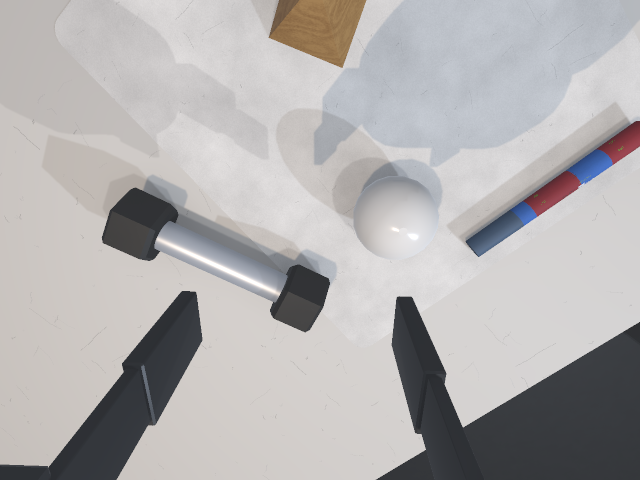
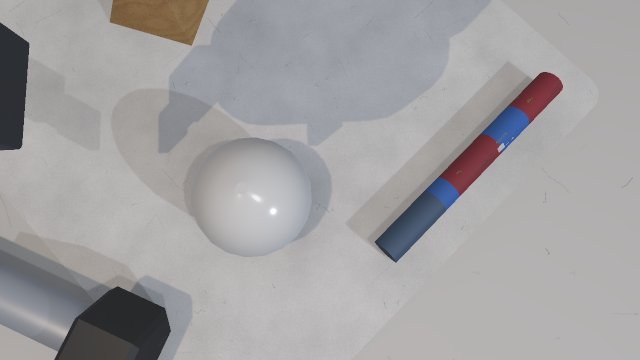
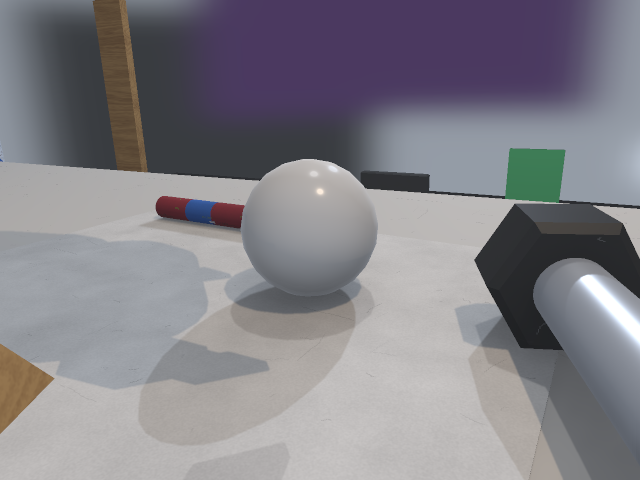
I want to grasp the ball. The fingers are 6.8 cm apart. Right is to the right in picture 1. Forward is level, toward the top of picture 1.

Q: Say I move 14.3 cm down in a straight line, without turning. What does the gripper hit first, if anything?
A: The ball
